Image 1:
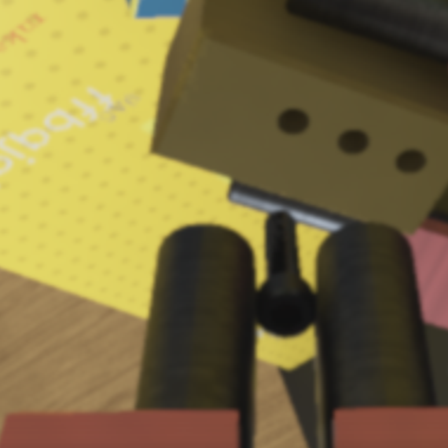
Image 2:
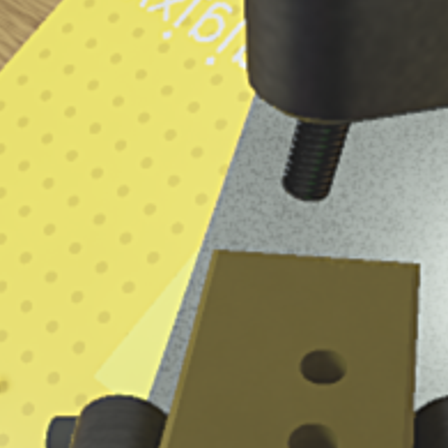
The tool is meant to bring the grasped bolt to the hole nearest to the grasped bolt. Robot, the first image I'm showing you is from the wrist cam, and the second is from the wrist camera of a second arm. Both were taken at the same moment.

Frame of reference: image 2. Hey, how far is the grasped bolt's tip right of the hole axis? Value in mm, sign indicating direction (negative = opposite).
-2
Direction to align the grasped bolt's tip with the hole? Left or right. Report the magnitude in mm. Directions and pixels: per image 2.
Right, 2 mm
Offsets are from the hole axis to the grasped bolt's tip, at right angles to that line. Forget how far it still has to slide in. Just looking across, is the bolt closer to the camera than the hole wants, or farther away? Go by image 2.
farther away
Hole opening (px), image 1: (293,121)
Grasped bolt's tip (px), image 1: (279,223)
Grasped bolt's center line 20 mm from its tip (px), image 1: (285,296)
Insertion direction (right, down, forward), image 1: [-0.02, -0.67, 0.75]
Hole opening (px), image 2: (323,366)
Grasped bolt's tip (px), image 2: (305,187)
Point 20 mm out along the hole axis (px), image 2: (325,228)
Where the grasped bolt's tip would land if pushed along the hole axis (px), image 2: (306,355)
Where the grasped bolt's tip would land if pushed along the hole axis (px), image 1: (279,128)
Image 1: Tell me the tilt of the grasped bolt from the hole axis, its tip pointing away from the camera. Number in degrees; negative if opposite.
+14
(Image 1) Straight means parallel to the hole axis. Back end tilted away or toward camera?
toward
